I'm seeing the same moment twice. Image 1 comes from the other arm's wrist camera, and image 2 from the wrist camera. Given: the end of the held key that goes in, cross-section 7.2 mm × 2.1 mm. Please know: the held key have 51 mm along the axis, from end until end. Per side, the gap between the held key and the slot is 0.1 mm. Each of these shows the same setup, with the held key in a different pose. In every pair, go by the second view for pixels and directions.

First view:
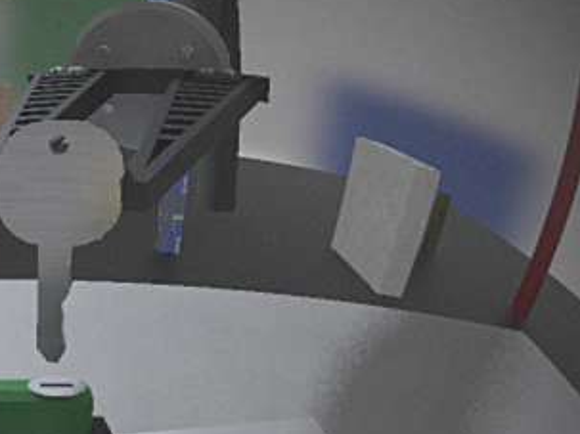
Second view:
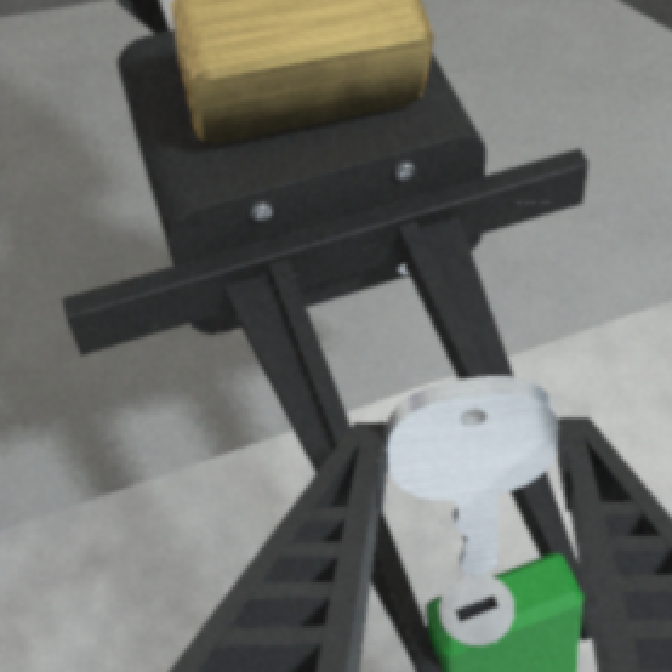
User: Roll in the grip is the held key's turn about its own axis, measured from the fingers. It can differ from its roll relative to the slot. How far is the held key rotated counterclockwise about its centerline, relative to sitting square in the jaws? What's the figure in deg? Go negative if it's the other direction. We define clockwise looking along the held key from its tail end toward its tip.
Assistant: 7
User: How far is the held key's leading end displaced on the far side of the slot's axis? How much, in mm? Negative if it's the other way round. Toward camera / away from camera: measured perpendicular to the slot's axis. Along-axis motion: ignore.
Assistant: 3.3
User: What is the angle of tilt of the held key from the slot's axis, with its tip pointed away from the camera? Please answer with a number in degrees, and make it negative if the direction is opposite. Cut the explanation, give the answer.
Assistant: 0

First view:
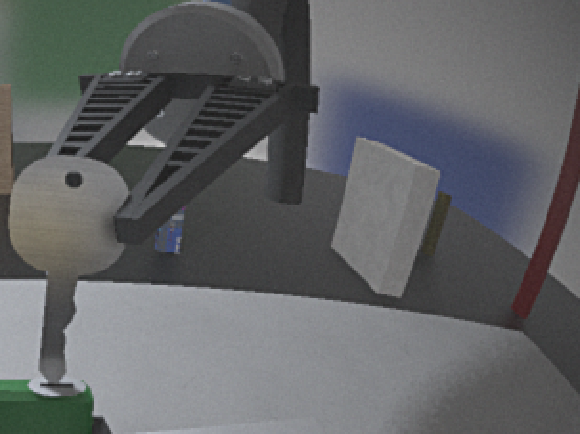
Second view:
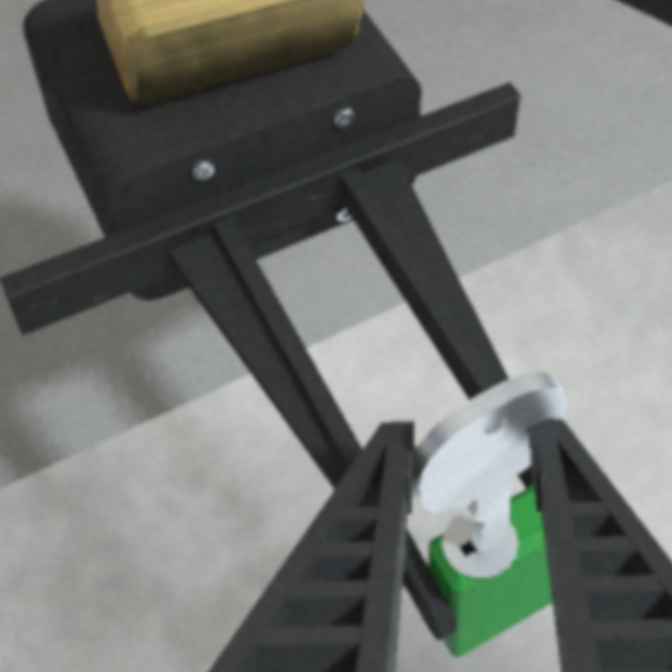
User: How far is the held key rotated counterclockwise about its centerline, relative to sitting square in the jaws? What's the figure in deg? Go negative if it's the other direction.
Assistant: 30
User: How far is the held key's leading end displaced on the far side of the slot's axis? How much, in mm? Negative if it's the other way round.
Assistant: -0.5
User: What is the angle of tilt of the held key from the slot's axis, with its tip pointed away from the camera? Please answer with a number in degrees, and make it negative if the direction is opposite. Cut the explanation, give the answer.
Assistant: 5

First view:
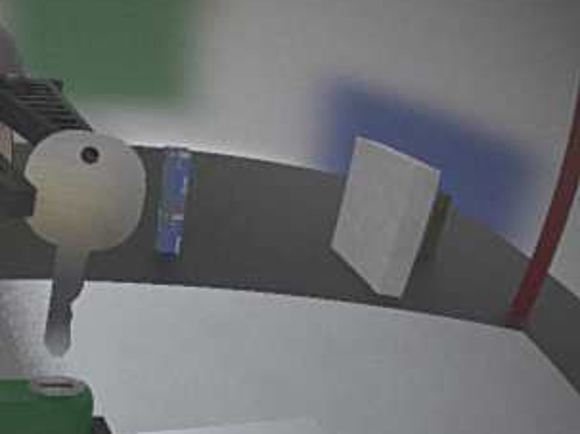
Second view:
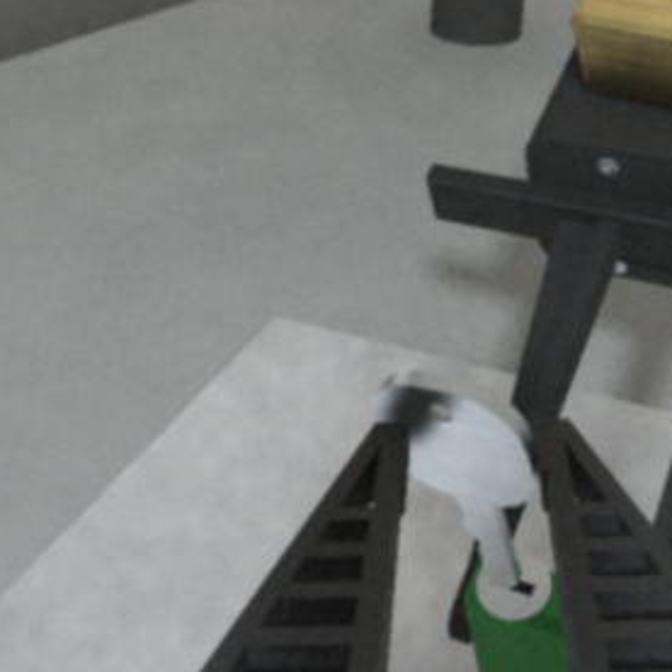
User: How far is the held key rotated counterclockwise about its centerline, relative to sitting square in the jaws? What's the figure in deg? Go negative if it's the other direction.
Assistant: -26
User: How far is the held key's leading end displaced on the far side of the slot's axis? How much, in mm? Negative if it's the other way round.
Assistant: -3.1
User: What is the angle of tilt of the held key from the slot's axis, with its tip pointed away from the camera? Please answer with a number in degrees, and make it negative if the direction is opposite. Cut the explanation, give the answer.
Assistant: -3

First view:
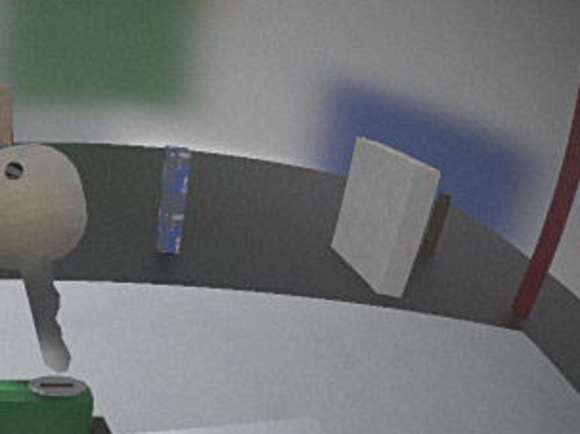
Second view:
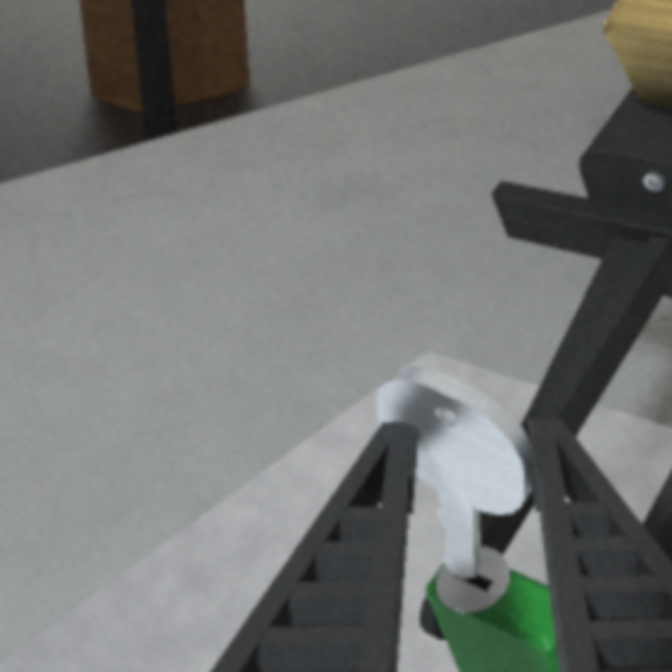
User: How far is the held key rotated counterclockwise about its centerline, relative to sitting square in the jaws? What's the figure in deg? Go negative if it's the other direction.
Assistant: -32
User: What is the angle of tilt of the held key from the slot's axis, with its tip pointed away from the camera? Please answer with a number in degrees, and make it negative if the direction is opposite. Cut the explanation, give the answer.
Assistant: 12

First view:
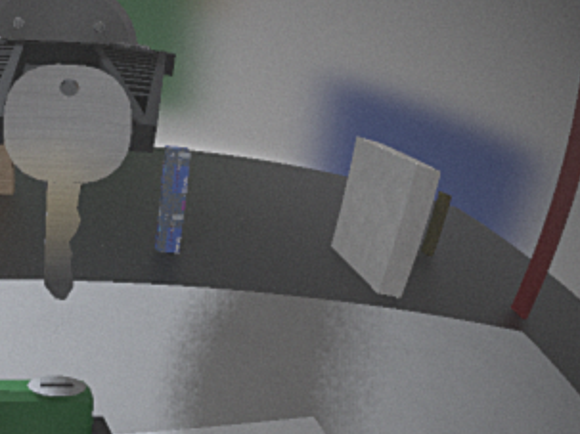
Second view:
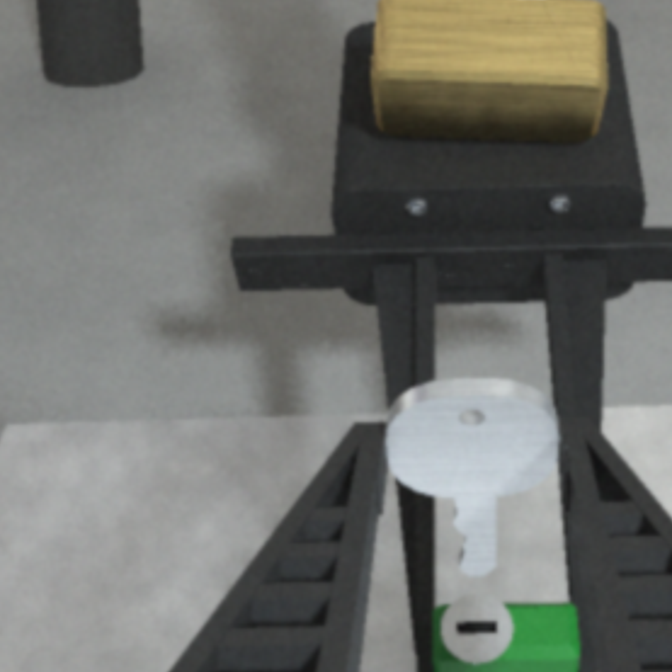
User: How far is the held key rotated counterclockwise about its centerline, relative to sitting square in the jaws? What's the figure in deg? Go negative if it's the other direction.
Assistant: 0
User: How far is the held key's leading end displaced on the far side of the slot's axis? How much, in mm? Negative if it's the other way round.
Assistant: 0.0
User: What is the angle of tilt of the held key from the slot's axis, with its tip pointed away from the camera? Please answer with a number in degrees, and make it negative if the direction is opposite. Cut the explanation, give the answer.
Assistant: 0
